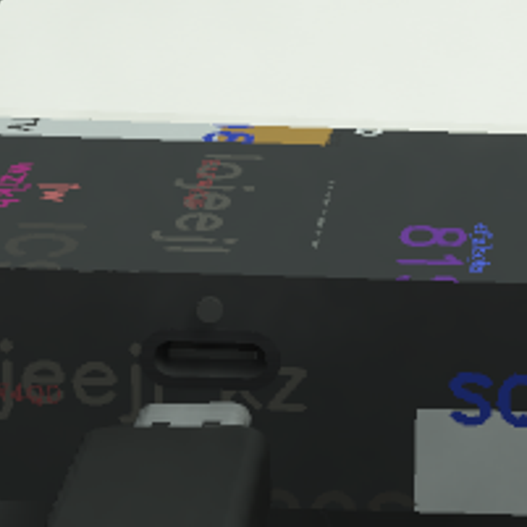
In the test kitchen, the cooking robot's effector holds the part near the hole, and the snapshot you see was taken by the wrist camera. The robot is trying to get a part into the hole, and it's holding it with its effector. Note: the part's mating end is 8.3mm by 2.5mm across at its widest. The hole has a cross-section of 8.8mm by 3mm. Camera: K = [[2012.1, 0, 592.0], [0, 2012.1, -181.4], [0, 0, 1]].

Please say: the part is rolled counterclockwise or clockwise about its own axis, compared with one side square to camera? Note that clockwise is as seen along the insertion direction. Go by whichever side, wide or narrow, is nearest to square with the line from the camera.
Counterclockwise
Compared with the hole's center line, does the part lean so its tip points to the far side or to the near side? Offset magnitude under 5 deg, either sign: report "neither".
neither
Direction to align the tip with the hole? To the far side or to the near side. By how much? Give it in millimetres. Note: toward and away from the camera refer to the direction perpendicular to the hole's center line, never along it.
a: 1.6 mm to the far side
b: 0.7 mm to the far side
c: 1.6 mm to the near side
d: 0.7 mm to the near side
d
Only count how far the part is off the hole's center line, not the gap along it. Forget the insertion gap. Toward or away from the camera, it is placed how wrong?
Too far away from the camera
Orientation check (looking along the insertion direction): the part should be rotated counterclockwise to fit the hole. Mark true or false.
False
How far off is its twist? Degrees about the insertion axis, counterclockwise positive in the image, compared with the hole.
+2.7
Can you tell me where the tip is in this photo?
(194, 416)
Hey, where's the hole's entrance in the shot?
(210, 359)
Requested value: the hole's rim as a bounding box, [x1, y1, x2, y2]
[153, 340, 266, 377]
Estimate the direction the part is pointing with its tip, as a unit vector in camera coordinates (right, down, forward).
[-0.02, -0.24, 0.97]
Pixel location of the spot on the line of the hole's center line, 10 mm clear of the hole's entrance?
(187, 428)
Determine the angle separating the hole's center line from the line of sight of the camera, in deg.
30.2
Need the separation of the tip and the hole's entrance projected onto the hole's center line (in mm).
7.2
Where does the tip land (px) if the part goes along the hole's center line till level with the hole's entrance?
(211, 367)
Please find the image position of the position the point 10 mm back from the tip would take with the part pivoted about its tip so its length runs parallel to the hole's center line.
(169, 492)
